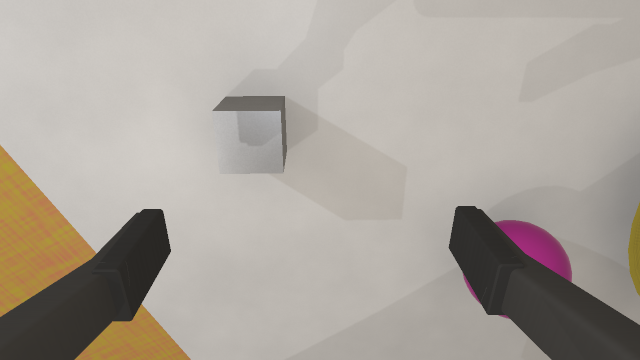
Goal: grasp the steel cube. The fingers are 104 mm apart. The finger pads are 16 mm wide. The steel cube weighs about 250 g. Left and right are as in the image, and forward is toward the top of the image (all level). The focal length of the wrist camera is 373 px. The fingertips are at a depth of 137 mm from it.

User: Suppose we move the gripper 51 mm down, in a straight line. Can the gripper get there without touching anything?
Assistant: Yes.

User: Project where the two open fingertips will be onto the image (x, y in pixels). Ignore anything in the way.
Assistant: (203, 173) and (415, 172)

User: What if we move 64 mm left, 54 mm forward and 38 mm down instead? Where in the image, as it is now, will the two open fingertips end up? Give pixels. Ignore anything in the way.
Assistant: (11, 63) and (278, 63)
